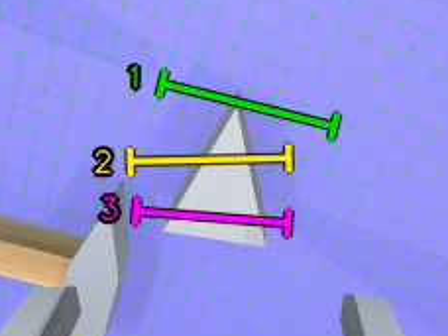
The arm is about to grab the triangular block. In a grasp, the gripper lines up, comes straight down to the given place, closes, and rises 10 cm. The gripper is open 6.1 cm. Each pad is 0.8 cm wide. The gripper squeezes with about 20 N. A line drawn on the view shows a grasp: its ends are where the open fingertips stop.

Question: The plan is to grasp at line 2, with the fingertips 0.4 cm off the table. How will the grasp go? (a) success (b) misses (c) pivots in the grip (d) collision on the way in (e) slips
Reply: a
